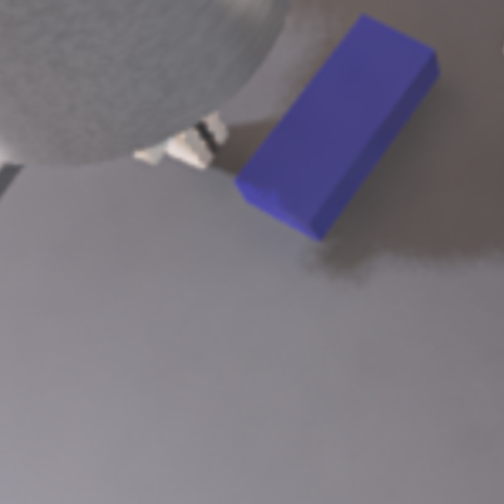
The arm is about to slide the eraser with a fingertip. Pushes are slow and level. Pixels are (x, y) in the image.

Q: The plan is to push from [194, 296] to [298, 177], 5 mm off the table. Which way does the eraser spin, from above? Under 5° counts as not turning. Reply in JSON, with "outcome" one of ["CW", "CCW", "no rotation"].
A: {"outcome": "no rotation"}
